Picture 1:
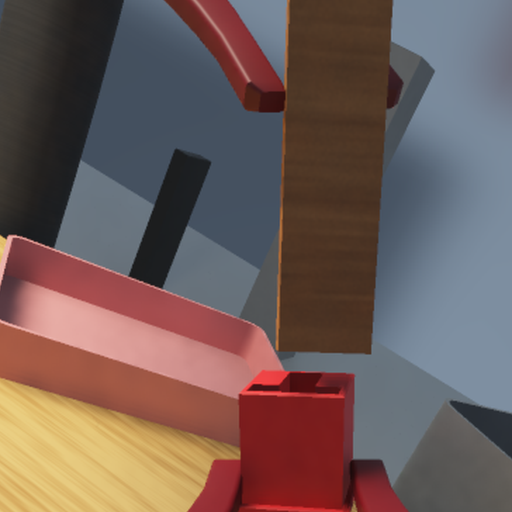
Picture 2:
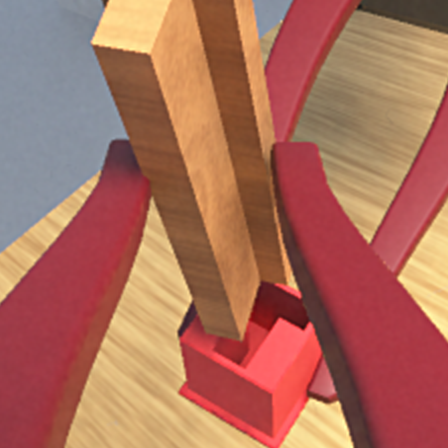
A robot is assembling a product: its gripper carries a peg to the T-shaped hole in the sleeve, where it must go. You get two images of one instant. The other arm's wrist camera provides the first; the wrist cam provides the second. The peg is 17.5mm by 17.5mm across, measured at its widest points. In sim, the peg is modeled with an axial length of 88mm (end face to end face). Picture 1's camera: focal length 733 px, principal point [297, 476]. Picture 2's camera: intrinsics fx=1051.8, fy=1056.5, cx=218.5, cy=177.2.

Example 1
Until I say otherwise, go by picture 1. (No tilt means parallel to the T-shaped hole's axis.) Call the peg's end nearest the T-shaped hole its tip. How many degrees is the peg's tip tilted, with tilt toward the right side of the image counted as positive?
-2°
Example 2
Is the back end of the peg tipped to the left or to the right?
right
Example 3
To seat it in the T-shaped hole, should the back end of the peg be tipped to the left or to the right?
left
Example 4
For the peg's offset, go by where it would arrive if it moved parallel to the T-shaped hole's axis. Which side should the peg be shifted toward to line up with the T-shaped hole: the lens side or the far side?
the far side
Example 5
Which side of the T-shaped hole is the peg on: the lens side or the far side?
the lens side
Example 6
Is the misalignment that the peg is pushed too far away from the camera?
No
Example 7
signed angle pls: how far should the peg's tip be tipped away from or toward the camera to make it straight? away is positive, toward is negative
+7°
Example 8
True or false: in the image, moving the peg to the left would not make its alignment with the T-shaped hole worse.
True
